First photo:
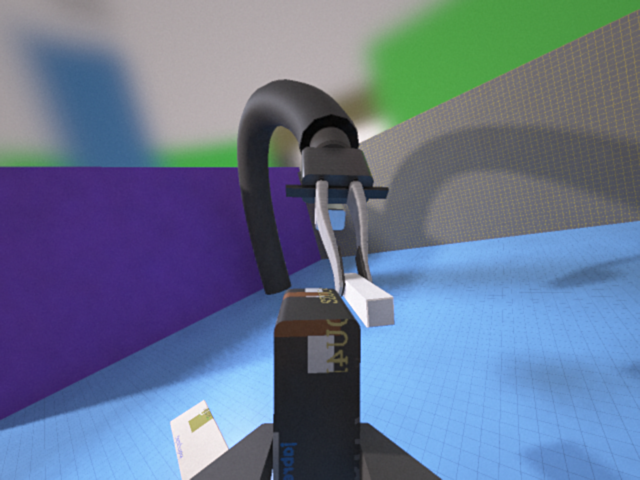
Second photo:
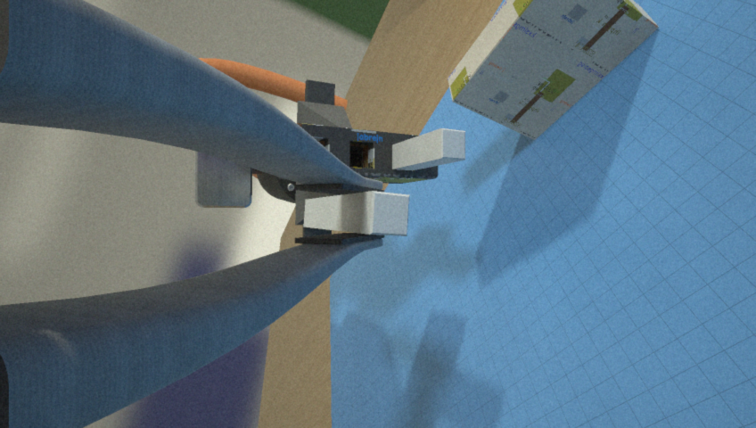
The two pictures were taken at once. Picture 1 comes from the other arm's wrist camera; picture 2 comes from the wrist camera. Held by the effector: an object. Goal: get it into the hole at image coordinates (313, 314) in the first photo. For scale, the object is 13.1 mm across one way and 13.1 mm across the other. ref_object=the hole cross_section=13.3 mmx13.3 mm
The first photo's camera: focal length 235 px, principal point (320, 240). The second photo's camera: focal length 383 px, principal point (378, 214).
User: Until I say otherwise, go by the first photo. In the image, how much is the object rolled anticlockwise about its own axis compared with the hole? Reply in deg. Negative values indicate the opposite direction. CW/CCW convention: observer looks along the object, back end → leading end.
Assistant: -4
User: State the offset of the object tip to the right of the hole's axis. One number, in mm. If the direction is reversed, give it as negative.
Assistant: 30.9
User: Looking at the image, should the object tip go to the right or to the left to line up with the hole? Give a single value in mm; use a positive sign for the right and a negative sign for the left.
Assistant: -30.9
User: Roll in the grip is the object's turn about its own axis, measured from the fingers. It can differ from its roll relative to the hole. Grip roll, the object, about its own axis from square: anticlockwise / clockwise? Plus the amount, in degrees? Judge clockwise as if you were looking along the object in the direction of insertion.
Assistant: clockwise, 4°
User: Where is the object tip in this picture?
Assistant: (380, 312)
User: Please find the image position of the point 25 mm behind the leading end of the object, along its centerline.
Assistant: (365, 298)
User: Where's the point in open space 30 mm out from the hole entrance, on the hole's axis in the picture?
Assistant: (310, 297)
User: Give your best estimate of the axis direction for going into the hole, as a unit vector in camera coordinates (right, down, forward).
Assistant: [0.08, 0.01, -1.00]
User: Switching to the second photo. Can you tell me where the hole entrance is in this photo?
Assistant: (315, 151)
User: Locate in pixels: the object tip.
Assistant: (317, 214)
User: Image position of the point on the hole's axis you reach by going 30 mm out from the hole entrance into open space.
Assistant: (336, 140)
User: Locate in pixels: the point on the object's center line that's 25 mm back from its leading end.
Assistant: (334, 214)
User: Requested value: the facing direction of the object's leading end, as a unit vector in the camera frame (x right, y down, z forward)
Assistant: [-0.44, 0.00, 0.90]
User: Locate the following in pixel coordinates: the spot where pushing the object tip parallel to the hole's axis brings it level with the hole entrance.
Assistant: (316, 214)
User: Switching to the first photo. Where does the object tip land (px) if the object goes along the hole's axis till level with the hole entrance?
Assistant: (381, 313)
